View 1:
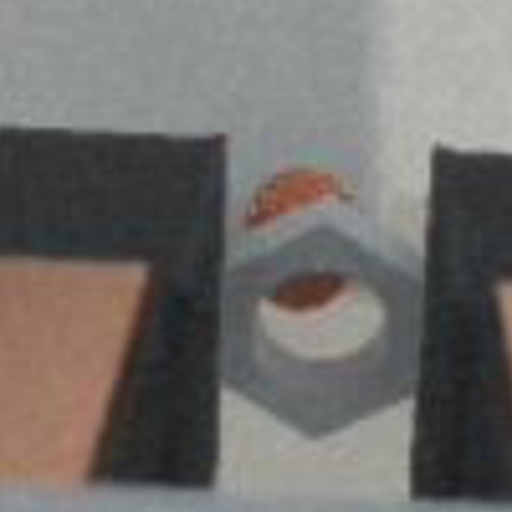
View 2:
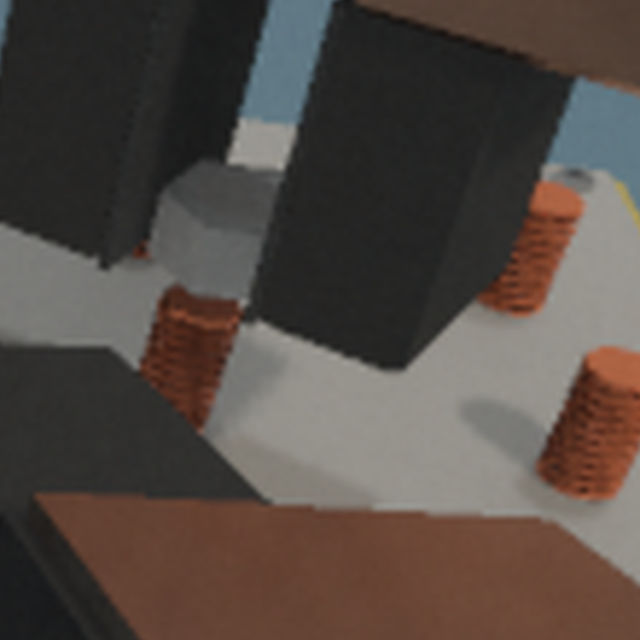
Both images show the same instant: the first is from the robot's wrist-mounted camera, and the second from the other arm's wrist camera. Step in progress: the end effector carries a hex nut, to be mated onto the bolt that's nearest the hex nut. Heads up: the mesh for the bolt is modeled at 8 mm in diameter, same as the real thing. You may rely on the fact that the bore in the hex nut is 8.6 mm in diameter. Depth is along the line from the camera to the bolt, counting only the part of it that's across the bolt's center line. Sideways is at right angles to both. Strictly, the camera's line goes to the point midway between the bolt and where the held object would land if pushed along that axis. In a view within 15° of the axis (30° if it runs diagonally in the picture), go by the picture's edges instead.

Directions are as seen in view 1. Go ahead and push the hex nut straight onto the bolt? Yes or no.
No. Tilt the hex nut's back end 4° up in the image, pivoting on its leading end. Shift the hex nut 1.6 mm left and 1.5 mm up in the image. Then push it straight on.

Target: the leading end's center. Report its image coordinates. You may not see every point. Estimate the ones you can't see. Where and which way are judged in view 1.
[322, 299]

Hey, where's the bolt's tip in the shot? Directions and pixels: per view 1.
[298, 258]

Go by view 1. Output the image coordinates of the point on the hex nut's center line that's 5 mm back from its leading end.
[321, 324]

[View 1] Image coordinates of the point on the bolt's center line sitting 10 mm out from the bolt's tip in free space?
[298, 296]

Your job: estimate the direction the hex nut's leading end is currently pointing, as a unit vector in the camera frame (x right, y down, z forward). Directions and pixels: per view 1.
[0.00, -0.41, 0.91]

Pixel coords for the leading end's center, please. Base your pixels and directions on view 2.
[228, 264]

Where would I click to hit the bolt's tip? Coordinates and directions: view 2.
[203, 301]

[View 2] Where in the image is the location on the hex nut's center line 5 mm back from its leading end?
[241, 216]

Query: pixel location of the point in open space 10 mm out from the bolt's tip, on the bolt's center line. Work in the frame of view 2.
[234, 203]

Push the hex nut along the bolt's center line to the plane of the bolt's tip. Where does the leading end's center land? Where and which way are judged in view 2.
[212, 312]

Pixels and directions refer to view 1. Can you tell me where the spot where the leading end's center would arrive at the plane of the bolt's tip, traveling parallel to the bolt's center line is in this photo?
[322, 280]

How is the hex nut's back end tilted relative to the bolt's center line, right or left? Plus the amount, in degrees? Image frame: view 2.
Left, 2°
